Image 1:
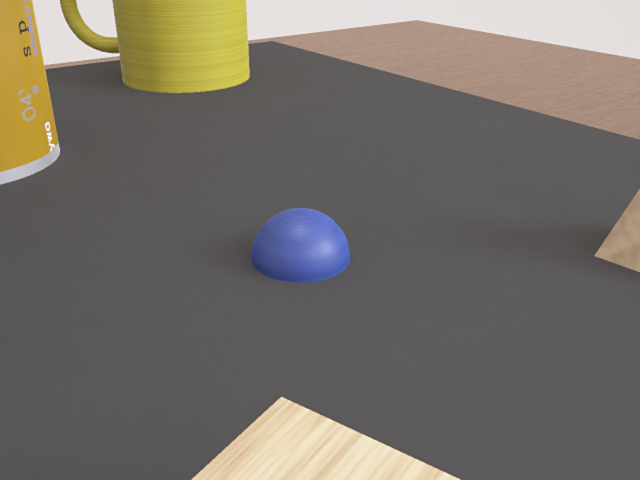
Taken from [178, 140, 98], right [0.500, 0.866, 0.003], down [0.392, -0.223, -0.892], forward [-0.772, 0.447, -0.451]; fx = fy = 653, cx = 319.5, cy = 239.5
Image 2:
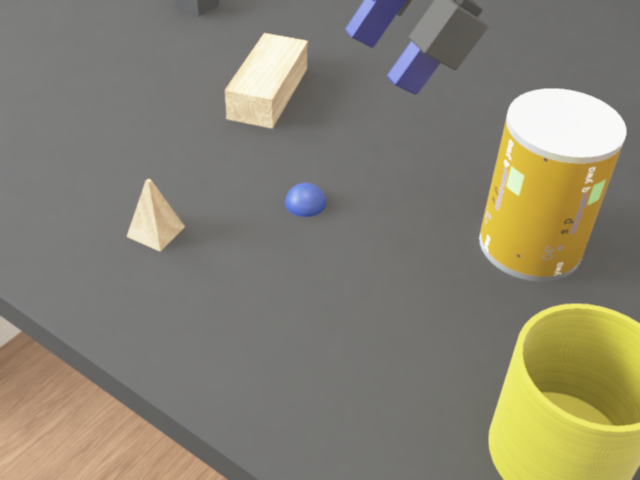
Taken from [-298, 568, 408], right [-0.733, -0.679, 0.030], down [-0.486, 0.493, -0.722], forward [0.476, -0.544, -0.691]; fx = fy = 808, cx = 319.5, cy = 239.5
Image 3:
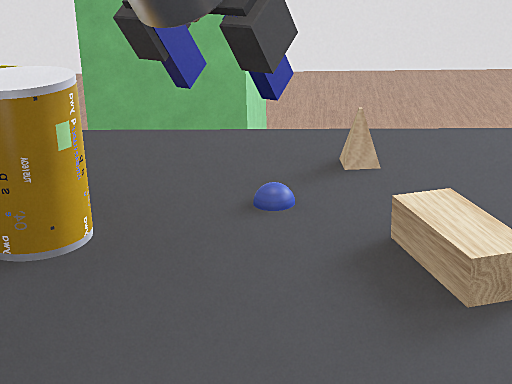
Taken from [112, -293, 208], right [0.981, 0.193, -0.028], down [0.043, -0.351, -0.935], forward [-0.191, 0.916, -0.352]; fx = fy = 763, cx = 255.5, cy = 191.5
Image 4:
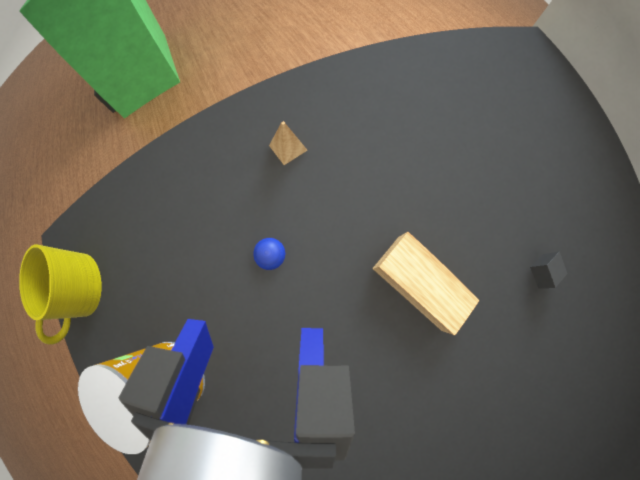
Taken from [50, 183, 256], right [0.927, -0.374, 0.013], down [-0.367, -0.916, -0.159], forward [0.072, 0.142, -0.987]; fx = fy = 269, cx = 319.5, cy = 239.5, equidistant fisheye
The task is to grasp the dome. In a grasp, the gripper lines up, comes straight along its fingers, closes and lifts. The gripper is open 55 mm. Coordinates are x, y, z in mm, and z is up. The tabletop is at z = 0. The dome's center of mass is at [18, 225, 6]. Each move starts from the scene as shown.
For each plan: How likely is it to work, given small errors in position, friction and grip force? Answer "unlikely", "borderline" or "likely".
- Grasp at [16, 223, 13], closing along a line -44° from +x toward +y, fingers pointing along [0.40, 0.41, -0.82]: unlikely
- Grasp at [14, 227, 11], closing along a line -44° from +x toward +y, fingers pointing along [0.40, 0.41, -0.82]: unlikely
